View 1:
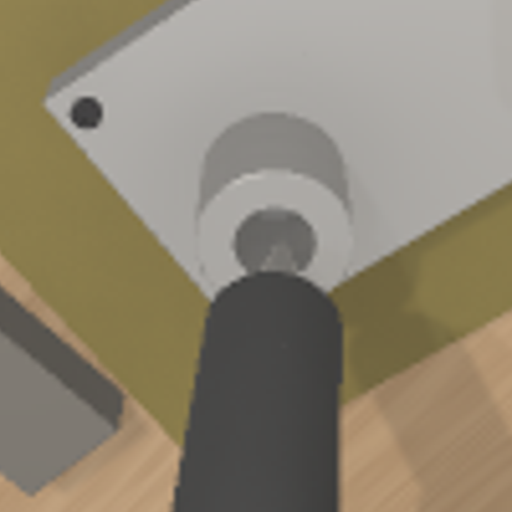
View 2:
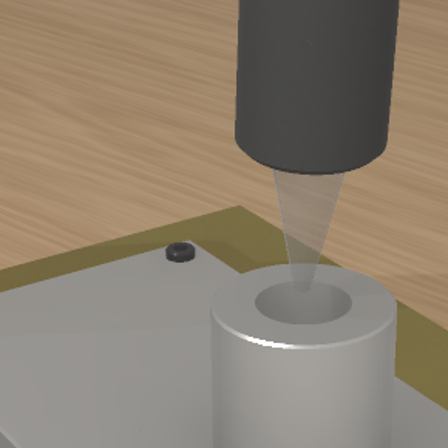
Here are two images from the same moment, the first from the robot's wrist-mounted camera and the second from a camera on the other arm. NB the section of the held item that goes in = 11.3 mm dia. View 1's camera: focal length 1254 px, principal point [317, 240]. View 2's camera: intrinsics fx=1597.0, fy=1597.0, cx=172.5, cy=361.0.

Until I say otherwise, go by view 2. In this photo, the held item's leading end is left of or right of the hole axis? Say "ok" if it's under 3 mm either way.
ok
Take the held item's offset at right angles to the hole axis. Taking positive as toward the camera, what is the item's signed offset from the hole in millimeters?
-1 mm
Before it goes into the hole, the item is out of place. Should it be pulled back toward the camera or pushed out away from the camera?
Pulled back
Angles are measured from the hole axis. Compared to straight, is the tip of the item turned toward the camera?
No
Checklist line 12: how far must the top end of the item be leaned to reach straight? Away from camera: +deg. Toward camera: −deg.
4°
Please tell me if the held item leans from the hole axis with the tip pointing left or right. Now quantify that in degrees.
2 deg left
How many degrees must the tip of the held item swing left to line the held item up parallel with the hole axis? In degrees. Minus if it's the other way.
-2
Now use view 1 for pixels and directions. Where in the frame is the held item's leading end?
[281, 247]
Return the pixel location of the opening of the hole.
[275, 244]
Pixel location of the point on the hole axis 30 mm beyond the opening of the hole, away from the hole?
[277, 345]
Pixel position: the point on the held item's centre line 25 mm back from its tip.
[273, 337]
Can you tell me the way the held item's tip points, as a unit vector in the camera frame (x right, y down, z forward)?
[0.03, -0.51, 0.86]
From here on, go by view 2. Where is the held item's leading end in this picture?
[301, 288]
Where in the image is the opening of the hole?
[303, 302]
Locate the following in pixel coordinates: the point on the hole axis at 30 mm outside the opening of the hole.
[306, 98]
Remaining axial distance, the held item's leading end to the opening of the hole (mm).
2 mm
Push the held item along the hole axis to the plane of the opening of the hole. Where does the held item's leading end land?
[301, 298]
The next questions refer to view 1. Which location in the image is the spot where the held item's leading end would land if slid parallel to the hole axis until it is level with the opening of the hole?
[281, 243]
